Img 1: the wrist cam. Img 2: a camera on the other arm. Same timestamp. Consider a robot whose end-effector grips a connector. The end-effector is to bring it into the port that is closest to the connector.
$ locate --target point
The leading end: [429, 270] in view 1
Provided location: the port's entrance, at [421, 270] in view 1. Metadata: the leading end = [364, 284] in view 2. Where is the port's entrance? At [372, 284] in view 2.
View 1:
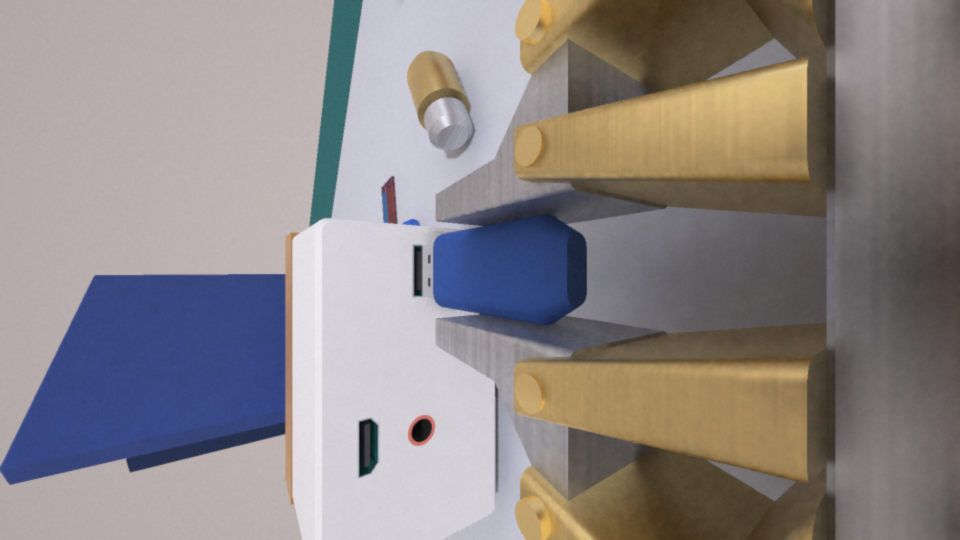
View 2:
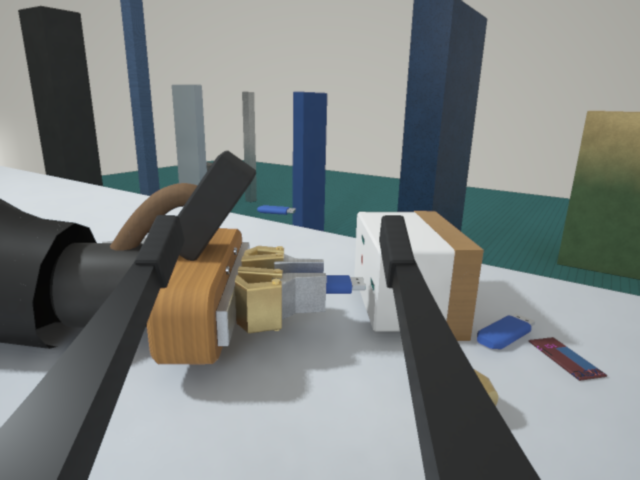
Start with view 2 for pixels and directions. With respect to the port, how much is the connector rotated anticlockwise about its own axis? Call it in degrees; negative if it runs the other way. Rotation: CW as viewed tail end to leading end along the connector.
0
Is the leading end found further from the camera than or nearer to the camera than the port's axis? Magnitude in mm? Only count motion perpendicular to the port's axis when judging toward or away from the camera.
0 mm
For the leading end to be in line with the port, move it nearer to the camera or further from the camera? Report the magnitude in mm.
0 mm
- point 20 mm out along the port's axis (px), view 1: [457, 270]
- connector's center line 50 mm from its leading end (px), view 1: [576, 269]
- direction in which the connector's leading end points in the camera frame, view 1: [-0.58, 0.01, 0.81]
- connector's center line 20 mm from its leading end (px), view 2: [333, 284]
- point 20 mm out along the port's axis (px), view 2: [341, 284]
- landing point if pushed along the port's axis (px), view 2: [372, 284]
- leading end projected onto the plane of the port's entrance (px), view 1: [421, 270]
